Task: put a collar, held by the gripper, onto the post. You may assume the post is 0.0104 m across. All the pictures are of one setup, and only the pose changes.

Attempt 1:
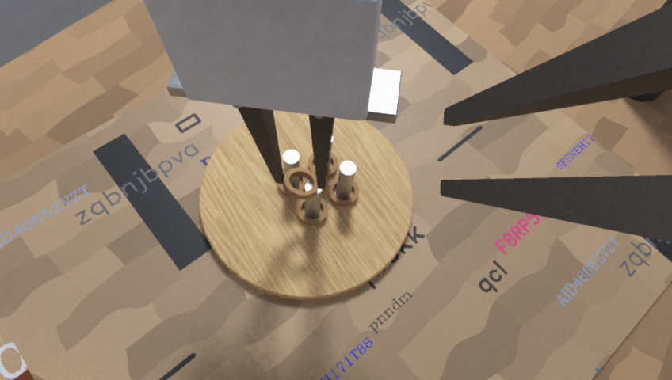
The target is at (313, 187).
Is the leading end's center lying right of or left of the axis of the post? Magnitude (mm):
8.2 mm left
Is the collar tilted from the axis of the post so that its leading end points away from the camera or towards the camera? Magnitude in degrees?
12° towards
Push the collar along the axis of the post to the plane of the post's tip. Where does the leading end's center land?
(300, 188)

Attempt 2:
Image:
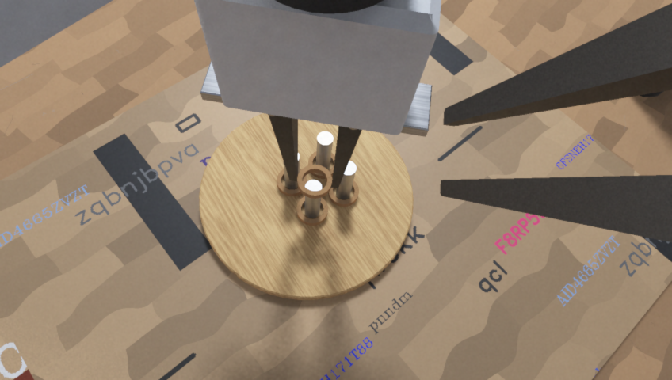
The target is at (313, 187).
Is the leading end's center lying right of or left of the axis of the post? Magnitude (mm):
0.5 mm right
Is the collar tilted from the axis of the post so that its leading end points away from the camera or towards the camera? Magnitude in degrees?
0°
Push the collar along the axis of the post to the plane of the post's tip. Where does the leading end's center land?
(314, 183)

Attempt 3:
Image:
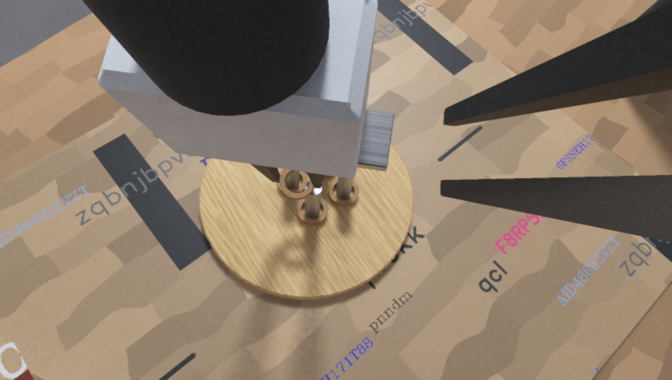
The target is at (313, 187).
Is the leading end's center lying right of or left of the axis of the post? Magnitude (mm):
9.6 mm left
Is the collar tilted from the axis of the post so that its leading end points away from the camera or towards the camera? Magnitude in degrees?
12° away
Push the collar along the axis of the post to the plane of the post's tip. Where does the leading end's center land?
(297, 184)

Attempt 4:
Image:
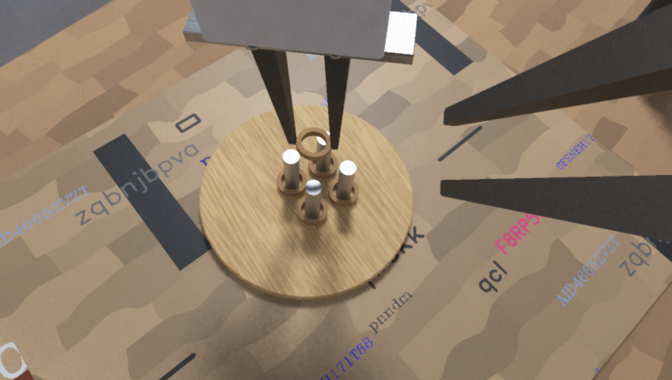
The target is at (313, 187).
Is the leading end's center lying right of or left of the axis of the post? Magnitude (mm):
1.2 mm left
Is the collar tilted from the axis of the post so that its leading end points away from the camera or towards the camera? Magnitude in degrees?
2° towards
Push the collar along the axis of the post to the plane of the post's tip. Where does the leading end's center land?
(313, 158)

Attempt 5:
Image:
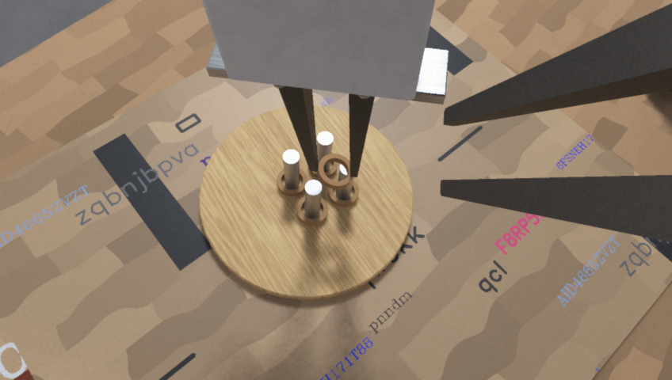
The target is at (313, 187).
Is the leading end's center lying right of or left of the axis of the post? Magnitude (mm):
11.8 mm right
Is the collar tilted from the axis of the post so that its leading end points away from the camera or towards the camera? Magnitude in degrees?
0°
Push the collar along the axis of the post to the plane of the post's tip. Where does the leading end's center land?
(333, 183)
